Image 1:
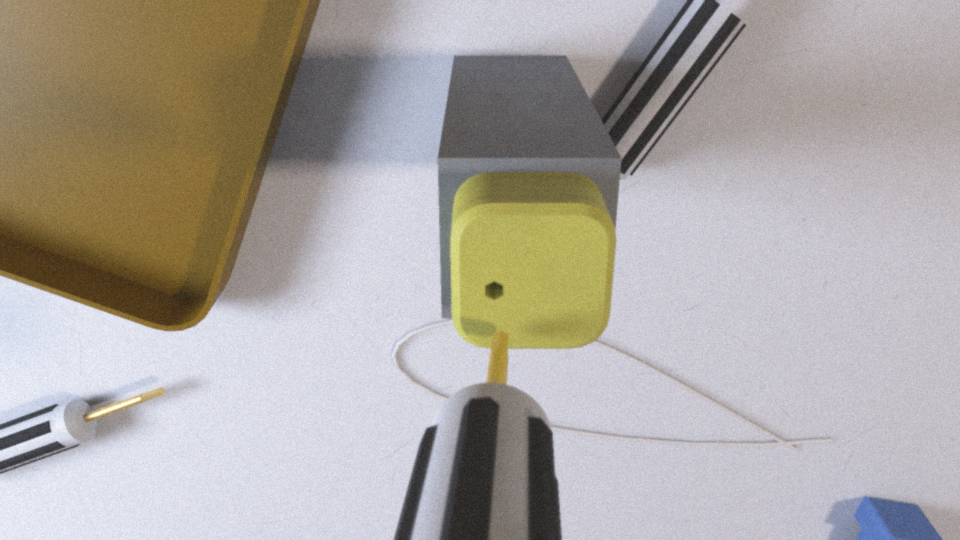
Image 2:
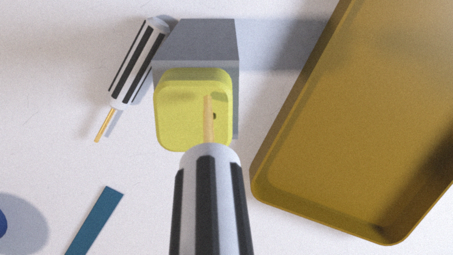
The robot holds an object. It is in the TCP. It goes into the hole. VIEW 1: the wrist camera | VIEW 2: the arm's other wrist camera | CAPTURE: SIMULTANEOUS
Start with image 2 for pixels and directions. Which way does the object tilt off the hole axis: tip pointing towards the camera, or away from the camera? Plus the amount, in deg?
Towards, 9°
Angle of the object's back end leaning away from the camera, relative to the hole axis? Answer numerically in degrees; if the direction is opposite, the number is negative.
9
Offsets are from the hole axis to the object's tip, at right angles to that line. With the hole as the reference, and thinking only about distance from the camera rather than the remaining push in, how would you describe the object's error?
Closer to the camera than the target
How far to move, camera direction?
9.1 mm away from the camera.
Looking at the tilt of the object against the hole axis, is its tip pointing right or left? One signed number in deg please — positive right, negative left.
-5
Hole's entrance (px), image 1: [494, 290]
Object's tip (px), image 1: [500, 338]
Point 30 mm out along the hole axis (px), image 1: [497, 372]
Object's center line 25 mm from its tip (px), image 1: [495, 390]
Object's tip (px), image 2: [207, 98]
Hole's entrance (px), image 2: [211, 116]
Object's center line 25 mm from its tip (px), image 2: [208, 134]
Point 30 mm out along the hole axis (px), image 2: [208, 150]
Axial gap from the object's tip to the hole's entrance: 0.0034 m
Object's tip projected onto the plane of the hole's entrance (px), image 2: [207, 95]
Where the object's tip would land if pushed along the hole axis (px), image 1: [500, 329]
